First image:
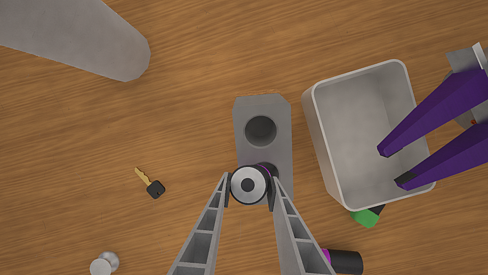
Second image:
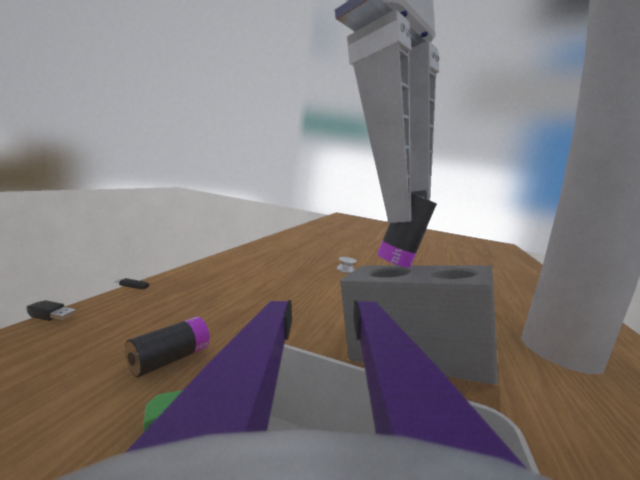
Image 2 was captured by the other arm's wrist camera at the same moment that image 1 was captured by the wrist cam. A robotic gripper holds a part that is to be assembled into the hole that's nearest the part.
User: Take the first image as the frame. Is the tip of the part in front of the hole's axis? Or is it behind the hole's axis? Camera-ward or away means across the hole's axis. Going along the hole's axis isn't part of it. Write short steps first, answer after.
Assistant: The first image: tip at [256, 179], hole at [264, 176]
The second image: tip at [393, 260], hole at [389, 272]
Let g be the gap along the axis, d the offset away from the first image's camera, and s the offset to the right in the first image
s ≈ -7.1 mm
In the first image it looks 1.5 mm out along the axis: 0.48 g + 0.88 d + 0.03 s = 1.5
In the second image it looks 8.6 mm out along the axis: 0.97 g + 0.06 d - 0.22 s = 8.6
Solving: g = 7.4 mm, d = -2.1 mm
So: in front
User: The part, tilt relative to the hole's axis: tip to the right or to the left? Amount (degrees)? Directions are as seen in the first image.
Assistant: right, 6 degrees
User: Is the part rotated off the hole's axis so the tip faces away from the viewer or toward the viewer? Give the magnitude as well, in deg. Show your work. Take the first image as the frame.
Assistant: Tip at [256, 179]
50 mm back along its center line: [247, 184]
If it were straight, that would be at [259, 216]
The difference has a component of 28.0 px toward the viewer
At about 1.31 px/mm, that's 28.0 / 1.31 = 21.4 mm
Its tail end leans asin(21.4 / 50) = 25° that way, so its tip points away from the viewer
So: away, 25 degrees
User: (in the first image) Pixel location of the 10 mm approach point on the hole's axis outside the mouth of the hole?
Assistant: [265, 182]
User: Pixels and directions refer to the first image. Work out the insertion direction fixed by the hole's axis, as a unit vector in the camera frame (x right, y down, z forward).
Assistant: [0.01, -0.31, 0.95]
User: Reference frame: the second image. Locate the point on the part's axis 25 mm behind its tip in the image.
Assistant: [406, 229]
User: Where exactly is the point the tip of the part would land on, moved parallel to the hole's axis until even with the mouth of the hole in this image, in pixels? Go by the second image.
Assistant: [394, 270]
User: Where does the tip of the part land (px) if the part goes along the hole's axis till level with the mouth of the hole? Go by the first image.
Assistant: [256, 175]
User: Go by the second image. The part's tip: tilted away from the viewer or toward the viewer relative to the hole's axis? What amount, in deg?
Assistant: away, 1 degree
